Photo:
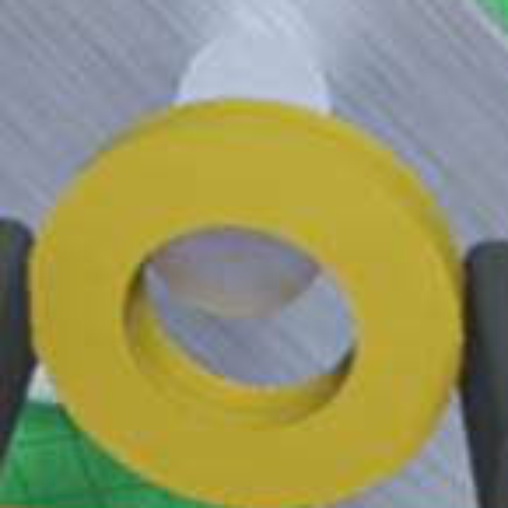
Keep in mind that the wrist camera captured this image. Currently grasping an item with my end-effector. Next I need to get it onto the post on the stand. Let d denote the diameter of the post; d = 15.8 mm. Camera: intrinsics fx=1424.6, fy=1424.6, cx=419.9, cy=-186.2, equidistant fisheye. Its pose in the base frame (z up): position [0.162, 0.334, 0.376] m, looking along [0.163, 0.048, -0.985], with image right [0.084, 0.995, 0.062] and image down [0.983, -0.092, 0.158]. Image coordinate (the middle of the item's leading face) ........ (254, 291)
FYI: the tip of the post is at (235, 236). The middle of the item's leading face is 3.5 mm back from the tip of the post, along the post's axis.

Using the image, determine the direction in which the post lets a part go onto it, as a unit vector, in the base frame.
[0.00, 0.00, -1.00]

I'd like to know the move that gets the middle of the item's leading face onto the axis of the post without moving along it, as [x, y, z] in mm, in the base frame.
[-3.6, -1.4, 0.0]

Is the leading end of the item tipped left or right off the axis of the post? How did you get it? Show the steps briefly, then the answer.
Leading end at (254, 291)
10 mm back along its center line: (230, 349)
If it were straight, that would be at (249, 351)
The difference has a component of 18.5 px left
At about 13.07 px/mm, that's 18.5 / 13.07 = 1.4 mm
Its rear end leans asin(1.4 / 10) = 8° that way, so its leading end points right
Answer: Right

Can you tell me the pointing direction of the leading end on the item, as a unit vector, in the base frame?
[0.03, 0.14, -0.99]

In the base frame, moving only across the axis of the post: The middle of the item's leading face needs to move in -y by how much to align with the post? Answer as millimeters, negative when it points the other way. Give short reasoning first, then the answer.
Move right ≈ -2.1 mm, along [0.23, 0.97, 0.00]
Move away from the camera ≈ -3.2 mm, along [0.97, -0.23, 0.00]
y: -2.1 × 0.97 + -3.2 × -0.23 = -1.3 mm
Answer: 1.3

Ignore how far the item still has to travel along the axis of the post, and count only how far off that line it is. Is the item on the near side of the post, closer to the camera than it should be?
No

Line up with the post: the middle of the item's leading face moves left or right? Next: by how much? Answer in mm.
Left, 2.1 mm

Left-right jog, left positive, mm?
2.1 mm

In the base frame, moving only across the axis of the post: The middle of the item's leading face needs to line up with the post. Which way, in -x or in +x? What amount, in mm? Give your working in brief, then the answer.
Move right ≈ -2.1 mm, along [0.23, 0.97, 0.00]
Move away from the camera ≈ -3.2 mm, along [0.97, -0.23, 0.00]
x: -2.1 × 0.23 + -3.2 × 0.97 = -3.6 mm
Answer: -x, 3.6 mm
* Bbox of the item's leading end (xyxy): [54, 95, 465, 464]
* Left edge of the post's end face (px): (142, 224)
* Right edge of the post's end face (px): (328, 247)
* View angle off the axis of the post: 26 deg
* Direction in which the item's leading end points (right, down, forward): [0.08, -0.14, 0.99]
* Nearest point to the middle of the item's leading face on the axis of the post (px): (232, 254)
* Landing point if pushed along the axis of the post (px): (256, 272)
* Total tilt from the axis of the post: 8 deg
